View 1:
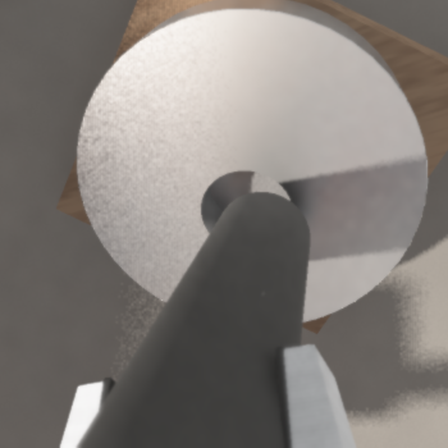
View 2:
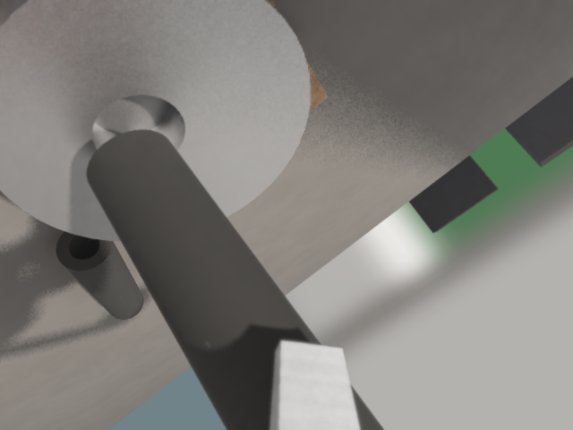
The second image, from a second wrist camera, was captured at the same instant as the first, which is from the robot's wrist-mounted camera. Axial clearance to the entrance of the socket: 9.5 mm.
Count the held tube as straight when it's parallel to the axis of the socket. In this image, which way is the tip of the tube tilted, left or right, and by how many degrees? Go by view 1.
Right, 4 degrees
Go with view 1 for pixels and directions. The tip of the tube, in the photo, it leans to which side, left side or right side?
right
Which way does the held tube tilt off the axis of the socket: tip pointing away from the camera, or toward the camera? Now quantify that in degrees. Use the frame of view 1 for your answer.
12° away
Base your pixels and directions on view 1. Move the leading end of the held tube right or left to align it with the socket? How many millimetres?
6.1 mm left
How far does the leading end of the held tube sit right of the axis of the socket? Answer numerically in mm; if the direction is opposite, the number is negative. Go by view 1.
6.1
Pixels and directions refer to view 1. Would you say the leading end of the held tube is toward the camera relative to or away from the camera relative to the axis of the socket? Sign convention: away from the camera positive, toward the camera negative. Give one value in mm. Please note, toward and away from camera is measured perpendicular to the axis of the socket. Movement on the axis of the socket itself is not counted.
1.7
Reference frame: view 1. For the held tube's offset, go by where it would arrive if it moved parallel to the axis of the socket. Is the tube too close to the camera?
No.
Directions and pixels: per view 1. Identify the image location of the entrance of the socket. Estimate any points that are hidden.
(246, 212)
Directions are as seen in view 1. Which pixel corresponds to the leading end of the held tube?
(262, 237)
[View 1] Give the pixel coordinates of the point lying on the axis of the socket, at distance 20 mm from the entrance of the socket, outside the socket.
(239, 248)
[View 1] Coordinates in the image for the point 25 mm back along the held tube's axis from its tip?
(251, 269)
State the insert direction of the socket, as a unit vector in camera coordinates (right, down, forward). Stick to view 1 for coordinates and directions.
[0.16, -0.37, 0.91]
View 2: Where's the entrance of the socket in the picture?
(141, 134)
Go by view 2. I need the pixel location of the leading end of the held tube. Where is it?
(132, 165)
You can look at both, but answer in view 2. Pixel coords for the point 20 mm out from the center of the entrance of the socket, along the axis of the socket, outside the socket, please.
(155, 176)
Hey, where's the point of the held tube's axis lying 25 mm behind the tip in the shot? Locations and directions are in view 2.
(170, 222)
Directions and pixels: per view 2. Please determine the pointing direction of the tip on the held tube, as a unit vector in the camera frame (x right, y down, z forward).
[-0.58, -0.69, 0.43]
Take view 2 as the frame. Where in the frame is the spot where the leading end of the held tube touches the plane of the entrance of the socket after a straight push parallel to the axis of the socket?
(127, 146)
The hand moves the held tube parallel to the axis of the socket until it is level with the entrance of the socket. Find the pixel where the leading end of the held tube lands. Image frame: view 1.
(265, 221)
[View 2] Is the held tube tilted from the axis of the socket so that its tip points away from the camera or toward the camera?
toward
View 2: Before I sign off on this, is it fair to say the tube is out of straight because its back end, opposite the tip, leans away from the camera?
Yes
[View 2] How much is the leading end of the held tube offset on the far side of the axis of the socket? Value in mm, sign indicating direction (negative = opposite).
3.5
